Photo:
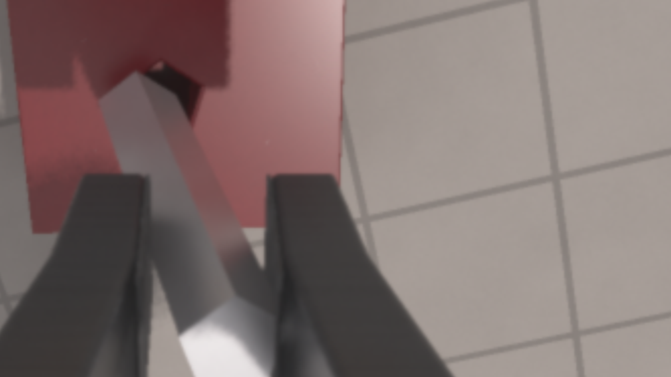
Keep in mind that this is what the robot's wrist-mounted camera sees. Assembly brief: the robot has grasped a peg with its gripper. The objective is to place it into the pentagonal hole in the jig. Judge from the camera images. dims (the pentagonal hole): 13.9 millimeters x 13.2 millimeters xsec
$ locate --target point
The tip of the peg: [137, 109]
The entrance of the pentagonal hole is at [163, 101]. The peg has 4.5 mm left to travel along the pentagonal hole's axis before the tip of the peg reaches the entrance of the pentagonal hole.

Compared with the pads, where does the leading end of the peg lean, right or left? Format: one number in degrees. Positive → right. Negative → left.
-12

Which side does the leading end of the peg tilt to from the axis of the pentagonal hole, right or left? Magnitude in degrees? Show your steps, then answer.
Leading end at [137, 109]
50 mm back along its center line: [194, 247]
If it were straight, that would be at [120, 250]
The difference has a component of 73.1 px right
At about 7.26 px/mm, that's 73.1 / 7.26 = 10.1 mm
Its rear end leans asin(10.1 / 50) = 12° that way, so its leading end points left
Final answer: left, 12°

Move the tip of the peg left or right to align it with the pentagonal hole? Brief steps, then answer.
Leading end at [137, 109], pentagonal hole at [163, 101]
Gap along the axis ≈ 4.5 mm
Pushed straight in, it lands at [138, 100]
Its miss has a component of 24.7 px left
Scale that way ≈ 5.64 px/mm
Offset = 24.7 / 5.64 = 4.4 mm
Final answer: right

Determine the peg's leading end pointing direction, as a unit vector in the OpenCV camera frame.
[-0.20, -0.46, 0.86]

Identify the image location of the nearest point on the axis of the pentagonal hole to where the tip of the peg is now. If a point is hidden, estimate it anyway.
[162, 111]
